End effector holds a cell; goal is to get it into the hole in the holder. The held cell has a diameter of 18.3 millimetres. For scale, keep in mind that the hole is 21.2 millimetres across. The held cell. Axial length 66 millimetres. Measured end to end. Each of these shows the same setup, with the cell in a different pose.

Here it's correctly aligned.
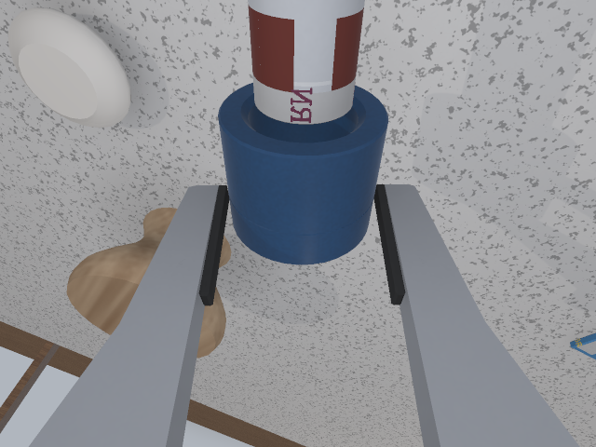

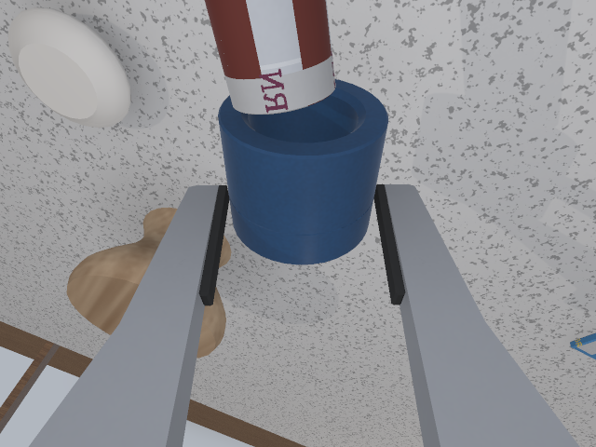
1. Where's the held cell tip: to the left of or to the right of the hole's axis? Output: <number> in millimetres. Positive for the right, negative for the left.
-3.6
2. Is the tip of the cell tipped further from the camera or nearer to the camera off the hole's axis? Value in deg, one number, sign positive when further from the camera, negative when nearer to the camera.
-8.1
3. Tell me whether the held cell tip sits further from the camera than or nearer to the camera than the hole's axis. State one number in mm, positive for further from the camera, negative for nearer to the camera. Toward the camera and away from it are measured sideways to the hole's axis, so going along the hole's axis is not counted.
-3.7
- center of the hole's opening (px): (303, 109)

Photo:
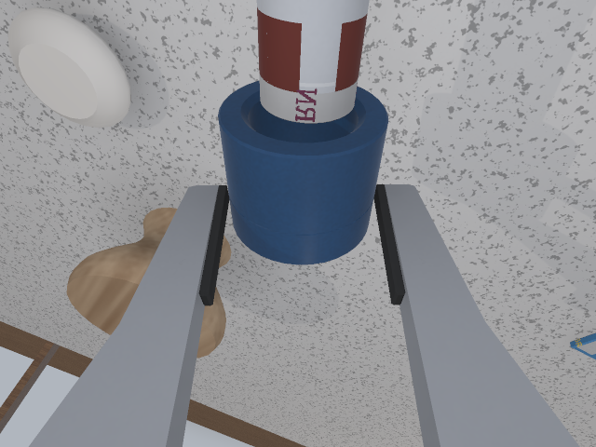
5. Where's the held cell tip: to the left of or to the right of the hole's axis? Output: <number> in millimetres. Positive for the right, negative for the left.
0.7
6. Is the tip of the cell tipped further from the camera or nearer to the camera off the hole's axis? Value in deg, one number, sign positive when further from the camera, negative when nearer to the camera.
0.1
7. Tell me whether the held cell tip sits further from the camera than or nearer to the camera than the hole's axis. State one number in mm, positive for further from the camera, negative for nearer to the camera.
2.8
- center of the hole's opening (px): (303, 109)

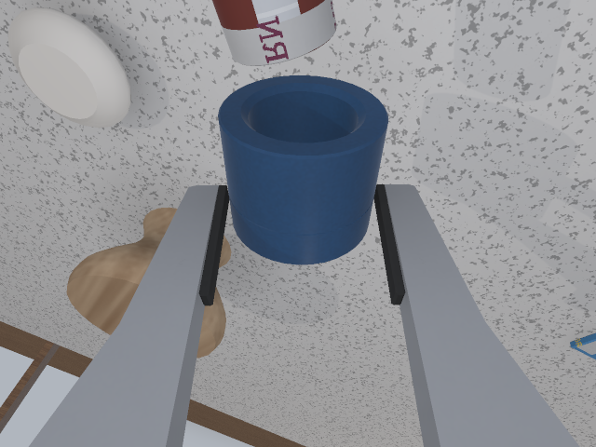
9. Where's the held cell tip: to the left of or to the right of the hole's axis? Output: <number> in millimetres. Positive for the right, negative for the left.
-3.6
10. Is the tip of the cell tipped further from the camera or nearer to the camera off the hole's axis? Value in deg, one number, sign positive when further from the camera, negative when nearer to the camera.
0.6
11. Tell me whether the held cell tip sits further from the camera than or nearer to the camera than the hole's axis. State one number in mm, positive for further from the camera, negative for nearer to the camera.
0.8
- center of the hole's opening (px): (303, 109)
